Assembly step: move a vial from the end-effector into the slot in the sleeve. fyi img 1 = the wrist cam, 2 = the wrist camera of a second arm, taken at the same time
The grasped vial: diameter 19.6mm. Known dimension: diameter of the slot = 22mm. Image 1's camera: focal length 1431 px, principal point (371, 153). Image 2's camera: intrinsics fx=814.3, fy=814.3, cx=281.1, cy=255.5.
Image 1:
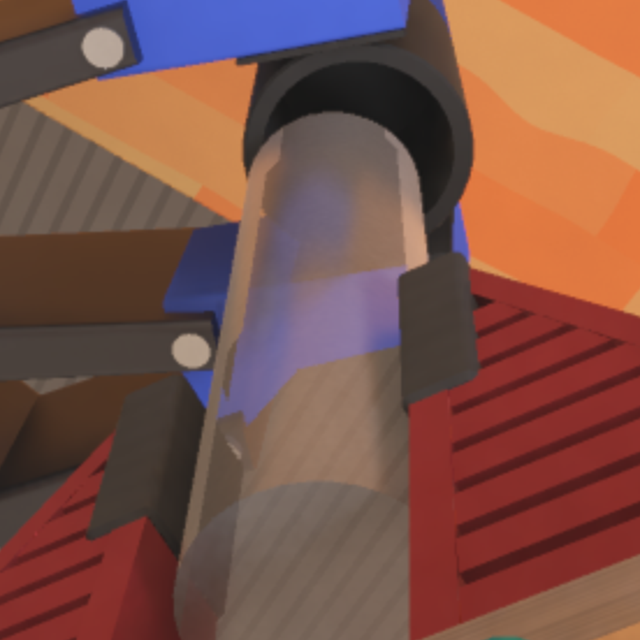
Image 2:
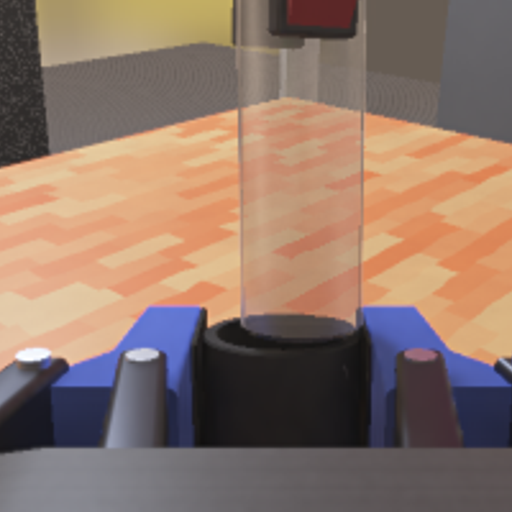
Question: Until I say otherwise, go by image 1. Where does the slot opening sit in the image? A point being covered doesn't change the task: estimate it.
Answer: (358, 153)
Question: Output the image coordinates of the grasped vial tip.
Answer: (333, 190)
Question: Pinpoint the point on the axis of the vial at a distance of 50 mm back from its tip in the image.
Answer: (325, 426)
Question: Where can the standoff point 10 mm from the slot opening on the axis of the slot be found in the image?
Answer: (358, 186)
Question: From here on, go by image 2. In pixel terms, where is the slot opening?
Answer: (281, 331)
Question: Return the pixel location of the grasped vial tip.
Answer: (301, 327)
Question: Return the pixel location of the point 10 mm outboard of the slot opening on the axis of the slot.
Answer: (280, 272)
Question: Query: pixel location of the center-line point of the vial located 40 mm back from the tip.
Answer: (301, 76)
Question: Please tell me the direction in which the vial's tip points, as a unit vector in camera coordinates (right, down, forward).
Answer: [0.00, 0.99, 0.17]
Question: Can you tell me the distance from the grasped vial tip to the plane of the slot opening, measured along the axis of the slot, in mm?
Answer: 1.6 mm
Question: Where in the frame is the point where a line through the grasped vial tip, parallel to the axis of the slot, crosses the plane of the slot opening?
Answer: (301, 337)
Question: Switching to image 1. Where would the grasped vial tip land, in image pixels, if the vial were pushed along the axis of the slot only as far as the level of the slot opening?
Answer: (333, 185)
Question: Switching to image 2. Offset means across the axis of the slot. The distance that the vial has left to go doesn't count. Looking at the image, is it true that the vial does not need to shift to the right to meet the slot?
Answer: Yes
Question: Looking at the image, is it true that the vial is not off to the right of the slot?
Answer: No
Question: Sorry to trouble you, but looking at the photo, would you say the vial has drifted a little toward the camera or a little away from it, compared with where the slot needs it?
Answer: toward
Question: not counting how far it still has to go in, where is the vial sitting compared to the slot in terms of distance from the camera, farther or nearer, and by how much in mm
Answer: nearer, 3.6 mm
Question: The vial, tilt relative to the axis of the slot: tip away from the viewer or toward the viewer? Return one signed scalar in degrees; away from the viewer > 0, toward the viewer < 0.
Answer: 0.0
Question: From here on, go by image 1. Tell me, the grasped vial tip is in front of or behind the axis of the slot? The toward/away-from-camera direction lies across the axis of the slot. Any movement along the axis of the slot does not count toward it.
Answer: behind
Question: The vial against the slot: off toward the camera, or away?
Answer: away
